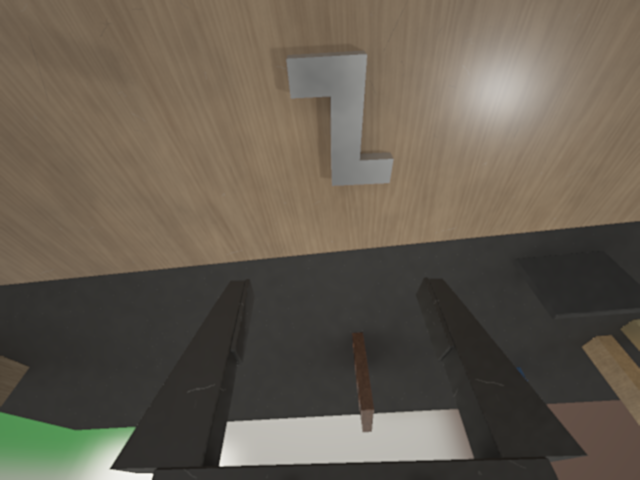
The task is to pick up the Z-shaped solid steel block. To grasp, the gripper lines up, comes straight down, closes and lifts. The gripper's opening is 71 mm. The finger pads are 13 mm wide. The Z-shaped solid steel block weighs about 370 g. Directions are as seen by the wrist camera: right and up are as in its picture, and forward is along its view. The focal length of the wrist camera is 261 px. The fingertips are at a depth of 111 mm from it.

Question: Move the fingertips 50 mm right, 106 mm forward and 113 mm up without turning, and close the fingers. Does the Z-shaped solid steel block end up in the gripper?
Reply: No.

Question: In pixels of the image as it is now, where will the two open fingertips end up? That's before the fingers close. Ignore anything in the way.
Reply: (346, 128) and (431, 128)

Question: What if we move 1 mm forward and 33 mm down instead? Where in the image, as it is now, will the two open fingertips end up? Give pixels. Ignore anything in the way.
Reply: (253, 364) and (418, 361)

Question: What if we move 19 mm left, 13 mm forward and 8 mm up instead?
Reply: (219, 265) and (369, 264)

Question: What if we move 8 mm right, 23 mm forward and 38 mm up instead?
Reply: (280, 204) and (418, 203)

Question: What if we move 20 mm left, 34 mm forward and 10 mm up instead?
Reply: (232, 258) and (360, 257)

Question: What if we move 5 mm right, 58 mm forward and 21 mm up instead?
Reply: (284, 239) and (393, 238)

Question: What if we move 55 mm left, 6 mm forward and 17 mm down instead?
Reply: (132, 324) and (293, 322)

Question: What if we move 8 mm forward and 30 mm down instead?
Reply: (257, 350) and (412, 348)

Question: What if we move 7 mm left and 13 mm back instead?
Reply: (225, 293) and (414, 291)
